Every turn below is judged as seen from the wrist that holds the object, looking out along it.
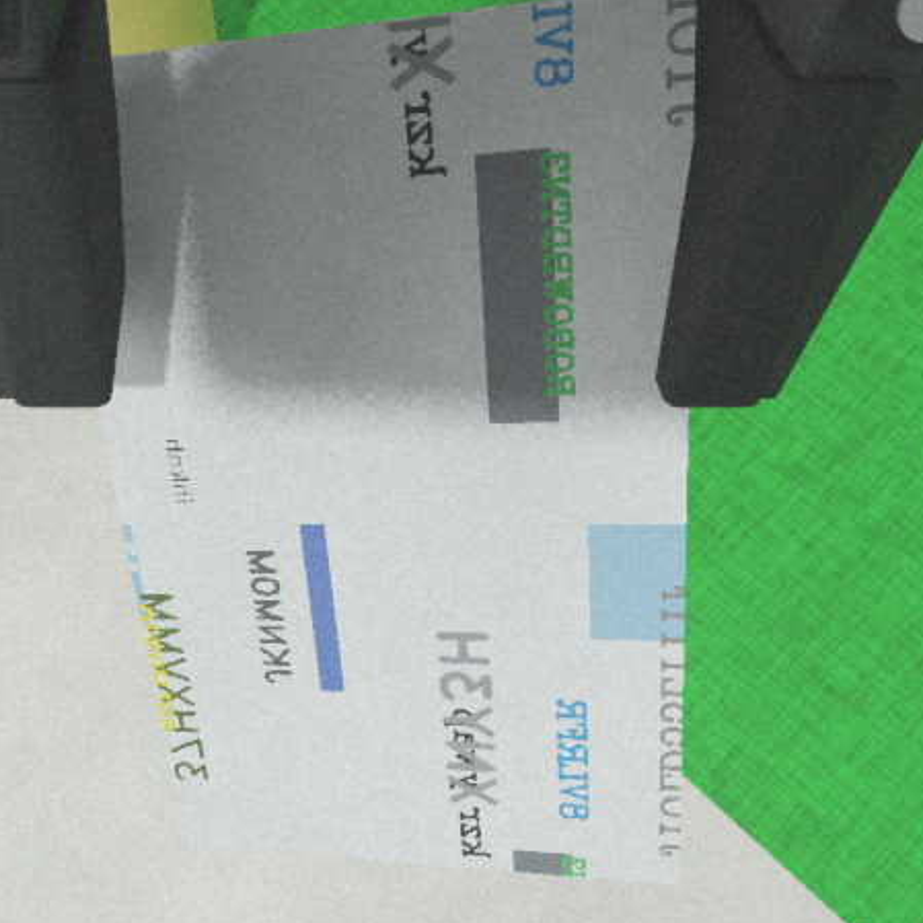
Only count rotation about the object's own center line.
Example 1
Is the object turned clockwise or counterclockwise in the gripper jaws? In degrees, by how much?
15 degrees clockwise
